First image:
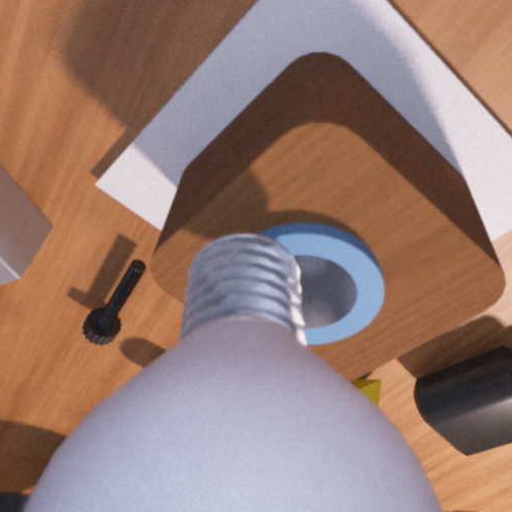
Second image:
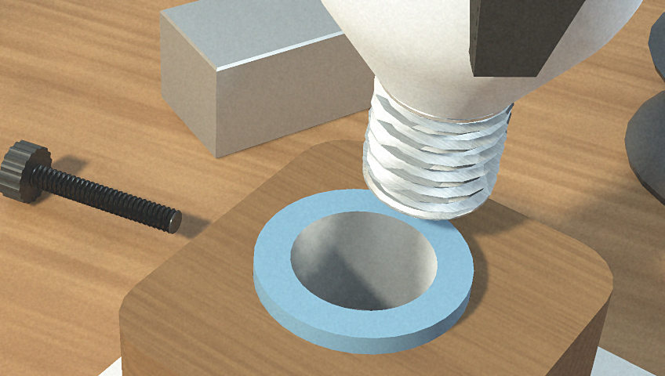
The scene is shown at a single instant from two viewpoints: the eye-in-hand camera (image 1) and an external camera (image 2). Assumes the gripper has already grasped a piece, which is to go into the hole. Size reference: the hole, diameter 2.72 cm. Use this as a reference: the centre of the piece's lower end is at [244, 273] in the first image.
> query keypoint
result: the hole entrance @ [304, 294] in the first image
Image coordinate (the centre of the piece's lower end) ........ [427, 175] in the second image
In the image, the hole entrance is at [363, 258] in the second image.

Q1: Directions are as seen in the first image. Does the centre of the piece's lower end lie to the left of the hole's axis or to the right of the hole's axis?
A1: Left
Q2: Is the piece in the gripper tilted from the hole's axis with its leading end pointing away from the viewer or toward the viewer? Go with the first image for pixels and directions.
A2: Away
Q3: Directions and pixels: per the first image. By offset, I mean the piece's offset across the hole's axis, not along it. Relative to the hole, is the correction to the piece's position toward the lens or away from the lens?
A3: Away from the lens
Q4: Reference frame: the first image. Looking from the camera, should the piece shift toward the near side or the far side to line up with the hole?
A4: Far side
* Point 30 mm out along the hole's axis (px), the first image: [301, 397]
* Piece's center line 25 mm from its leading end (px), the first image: [241, 360]
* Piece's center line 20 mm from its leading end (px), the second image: [443, 96]
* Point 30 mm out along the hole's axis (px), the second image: [376, 128]
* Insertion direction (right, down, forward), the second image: [-0.06, 0.77, 0.63]
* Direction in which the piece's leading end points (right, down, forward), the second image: [-0.10, 0.71, 0.69]
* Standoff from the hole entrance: 7.5 mm
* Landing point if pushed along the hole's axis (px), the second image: [423, 205]
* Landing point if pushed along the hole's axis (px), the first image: [247, 251]
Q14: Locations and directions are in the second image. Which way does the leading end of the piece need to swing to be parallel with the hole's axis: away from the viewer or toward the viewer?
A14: Toward
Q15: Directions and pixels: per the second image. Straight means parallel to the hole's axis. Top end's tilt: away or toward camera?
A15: toward
